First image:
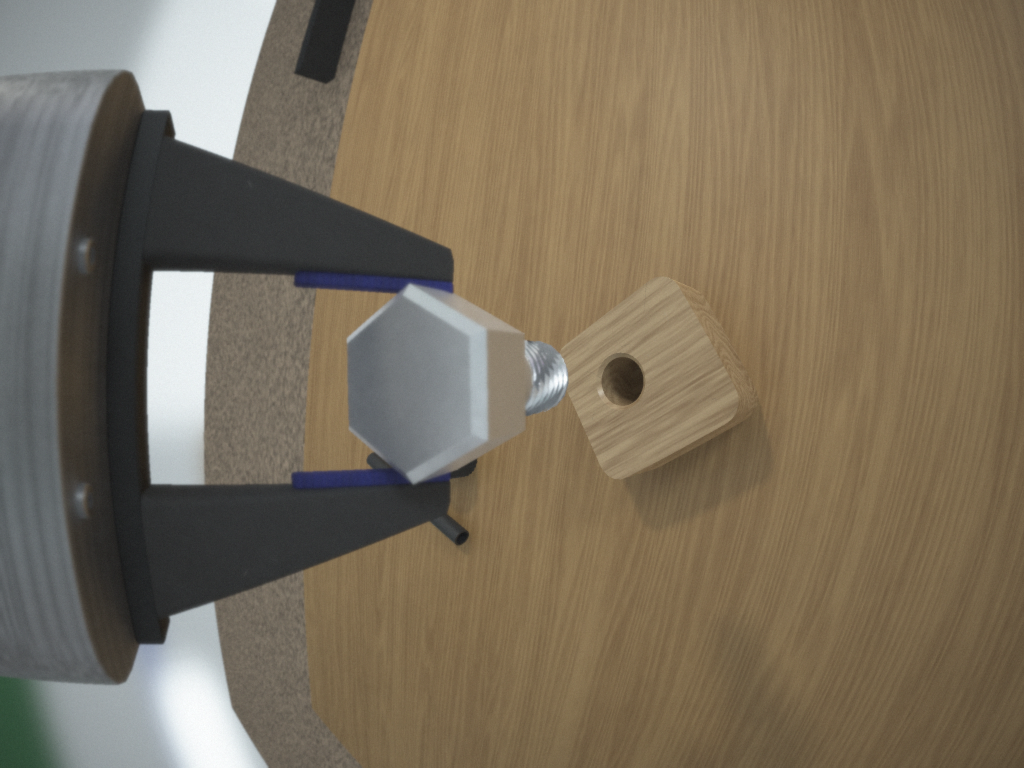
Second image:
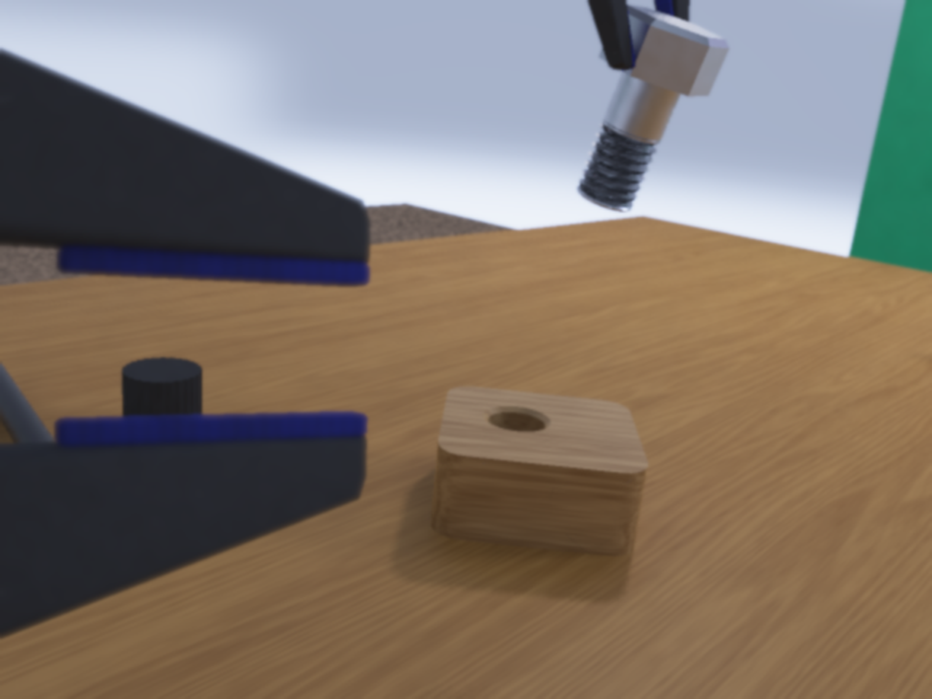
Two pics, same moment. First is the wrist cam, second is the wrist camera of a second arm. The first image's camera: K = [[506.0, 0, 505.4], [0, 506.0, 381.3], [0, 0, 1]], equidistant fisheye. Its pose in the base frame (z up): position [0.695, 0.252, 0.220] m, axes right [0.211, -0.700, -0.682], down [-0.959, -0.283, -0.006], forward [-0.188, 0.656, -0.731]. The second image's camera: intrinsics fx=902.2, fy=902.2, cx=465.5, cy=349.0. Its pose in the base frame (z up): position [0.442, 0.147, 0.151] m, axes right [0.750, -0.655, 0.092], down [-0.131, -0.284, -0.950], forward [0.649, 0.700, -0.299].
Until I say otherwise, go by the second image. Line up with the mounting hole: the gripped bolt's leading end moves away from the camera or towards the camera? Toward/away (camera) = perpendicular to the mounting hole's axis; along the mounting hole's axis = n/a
Away
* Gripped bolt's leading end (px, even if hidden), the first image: (536, 377)
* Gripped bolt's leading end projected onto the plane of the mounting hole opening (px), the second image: (570, 434)
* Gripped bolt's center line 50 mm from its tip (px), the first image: (429, 383)
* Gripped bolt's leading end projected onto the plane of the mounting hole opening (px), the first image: (665, 379)
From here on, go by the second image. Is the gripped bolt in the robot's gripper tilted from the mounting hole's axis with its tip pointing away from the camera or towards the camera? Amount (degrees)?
Away, 9.0°
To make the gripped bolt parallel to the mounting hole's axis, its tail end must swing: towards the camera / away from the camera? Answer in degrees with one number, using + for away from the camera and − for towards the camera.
9.0
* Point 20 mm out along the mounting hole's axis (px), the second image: (523, 366)
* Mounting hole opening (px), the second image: (517, 418)
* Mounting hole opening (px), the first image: (620, 381)
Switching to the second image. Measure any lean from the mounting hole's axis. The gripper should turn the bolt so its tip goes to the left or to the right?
So the tip goes to the right.
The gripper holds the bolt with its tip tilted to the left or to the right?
The tip is tilted to the left.
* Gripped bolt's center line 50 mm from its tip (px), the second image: (665, 48)
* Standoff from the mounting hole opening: 83.0 mm
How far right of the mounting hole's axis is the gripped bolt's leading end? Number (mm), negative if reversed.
19.8
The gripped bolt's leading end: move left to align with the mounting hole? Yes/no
Yes
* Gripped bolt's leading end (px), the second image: (603, 200)
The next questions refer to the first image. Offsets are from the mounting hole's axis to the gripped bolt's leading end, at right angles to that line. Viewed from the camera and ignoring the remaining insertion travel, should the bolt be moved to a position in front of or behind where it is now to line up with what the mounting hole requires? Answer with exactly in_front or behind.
behind
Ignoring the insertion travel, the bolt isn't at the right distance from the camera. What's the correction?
Move it farther from the camera.
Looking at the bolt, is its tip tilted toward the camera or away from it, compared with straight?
away
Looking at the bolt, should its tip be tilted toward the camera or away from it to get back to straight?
toward
